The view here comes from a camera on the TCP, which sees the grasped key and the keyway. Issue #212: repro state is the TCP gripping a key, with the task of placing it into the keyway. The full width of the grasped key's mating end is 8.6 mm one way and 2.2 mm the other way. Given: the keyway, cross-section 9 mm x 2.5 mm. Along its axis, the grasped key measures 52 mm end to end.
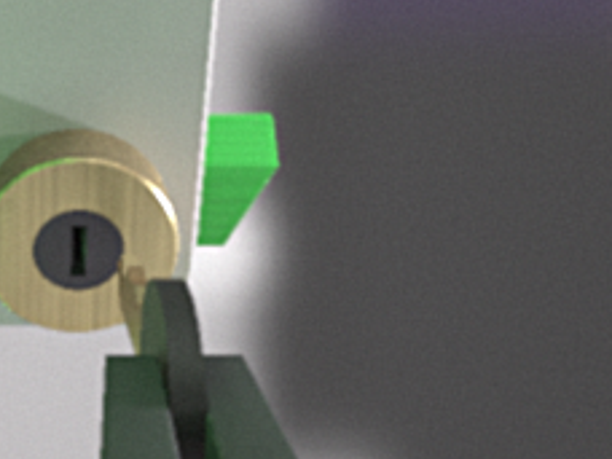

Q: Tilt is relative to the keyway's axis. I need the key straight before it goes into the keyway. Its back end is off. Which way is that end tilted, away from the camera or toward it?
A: Toward the camera.

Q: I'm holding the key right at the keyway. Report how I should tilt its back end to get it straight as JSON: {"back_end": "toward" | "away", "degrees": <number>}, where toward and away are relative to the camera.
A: {"back_end": "away", "degrees": 14}

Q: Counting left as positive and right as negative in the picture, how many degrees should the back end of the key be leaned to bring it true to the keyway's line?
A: 2°

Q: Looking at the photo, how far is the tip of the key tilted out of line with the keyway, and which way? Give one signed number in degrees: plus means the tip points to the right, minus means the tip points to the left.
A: -2°

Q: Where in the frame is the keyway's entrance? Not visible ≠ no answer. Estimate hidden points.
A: (78, 250)

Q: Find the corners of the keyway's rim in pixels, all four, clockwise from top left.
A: (71, 225), (87, 225), (86, 275), (70, 275)

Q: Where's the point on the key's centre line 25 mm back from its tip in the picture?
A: (147, 330)

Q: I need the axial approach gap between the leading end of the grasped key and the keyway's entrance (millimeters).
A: 7.0

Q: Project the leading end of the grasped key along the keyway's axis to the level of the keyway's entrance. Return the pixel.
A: (120, 247)

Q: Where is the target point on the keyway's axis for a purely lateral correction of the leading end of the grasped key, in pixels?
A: (80, 274)
